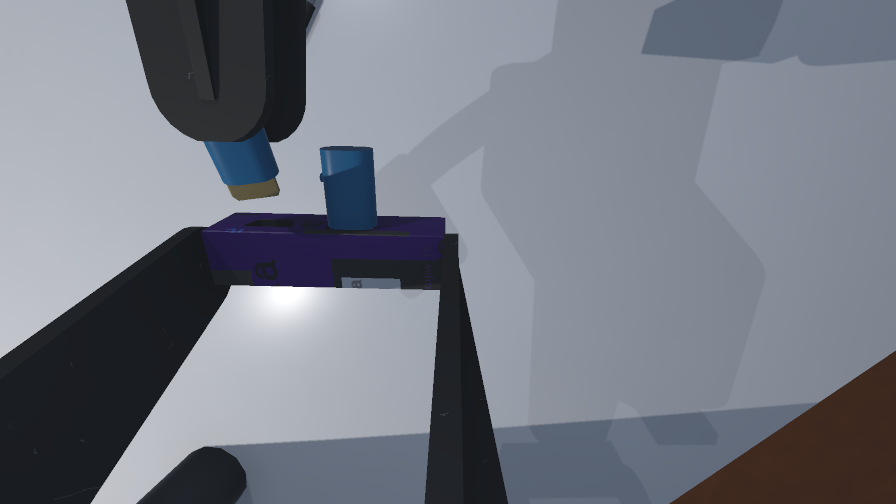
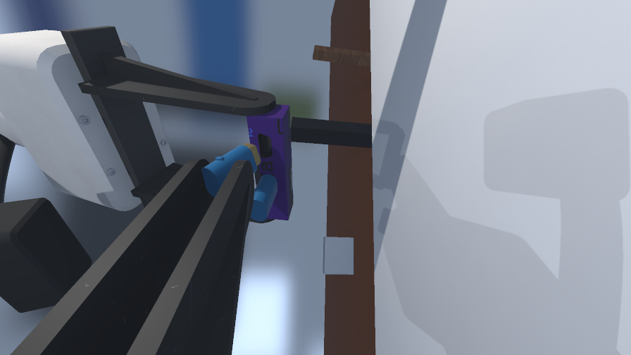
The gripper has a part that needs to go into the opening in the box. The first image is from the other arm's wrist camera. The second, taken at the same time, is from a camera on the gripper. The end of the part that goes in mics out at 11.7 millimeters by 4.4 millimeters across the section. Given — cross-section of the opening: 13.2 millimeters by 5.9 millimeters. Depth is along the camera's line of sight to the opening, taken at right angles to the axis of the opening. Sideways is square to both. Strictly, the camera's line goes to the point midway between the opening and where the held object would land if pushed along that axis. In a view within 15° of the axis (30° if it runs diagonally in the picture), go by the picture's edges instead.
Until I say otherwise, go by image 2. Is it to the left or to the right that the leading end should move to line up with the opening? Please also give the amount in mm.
2.3 mm right

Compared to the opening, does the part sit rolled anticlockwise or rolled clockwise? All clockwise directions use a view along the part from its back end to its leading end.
Anticlockwise

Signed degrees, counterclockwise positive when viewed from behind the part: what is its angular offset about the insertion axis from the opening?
+14

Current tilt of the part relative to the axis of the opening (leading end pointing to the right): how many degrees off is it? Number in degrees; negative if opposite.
17
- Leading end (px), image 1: (259, 194)
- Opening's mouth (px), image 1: (271, 222)
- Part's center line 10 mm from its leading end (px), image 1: (245, 160)
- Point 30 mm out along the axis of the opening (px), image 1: (251, 107)
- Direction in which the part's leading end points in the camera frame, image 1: [0.00, 0.73, 0.68]
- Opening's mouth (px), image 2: (265, 146)
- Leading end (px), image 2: (255, 153)
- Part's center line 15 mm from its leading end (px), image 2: (232, 169)
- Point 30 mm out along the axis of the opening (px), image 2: (243, 184)
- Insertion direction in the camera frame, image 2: [0.12, -0.58, 0.81]
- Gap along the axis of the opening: 8.6 mm
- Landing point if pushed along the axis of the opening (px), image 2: (261, 144)
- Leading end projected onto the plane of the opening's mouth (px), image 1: (265, 225)

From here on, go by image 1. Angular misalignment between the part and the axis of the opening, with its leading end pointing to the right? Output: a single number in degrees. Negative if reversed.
10

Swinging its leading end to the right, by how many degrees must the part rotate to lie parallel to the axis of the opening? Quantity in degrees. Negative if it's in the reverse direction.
-10

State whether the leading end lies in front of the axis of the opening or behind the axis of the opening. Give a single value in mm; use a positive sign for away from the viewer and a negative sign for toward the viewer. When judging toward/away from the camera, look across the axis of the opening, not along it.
-1.3

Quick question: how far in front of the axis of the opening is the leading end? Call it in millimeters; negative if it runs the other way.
1.3

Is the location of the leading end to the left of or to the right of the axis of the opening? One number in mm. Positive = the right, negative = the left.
-1.8

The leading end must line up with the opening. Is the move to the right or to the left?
Right
